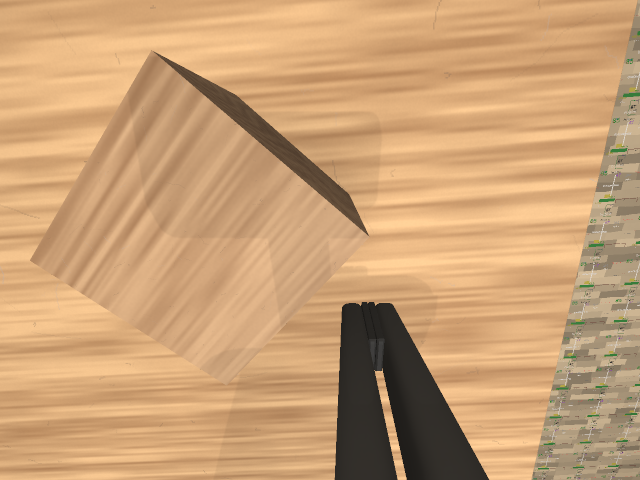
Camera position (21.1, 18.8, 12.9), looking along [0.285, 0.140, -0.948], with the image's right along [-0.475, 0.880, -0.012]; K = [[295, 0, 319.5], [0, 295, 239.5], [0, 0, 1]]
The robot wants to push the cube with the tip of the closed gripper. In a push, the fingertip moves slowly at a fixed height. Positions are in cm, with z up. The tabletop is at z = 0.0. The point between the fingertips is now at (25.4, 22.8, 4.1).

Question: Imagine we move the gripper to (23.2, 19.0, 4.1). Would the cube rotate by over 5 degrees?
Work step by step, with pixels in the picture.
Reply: The push goes from (367, 316) to (296, 210).
In the picture, it goes mostly up.
The center of mass is at (232, 218). Projected to the push's height, it's at (222, 226).
The push's line passes right of the center of mass.
Pushing up, right of the center of mass, turns it counterclockwise.
Answer: Yes
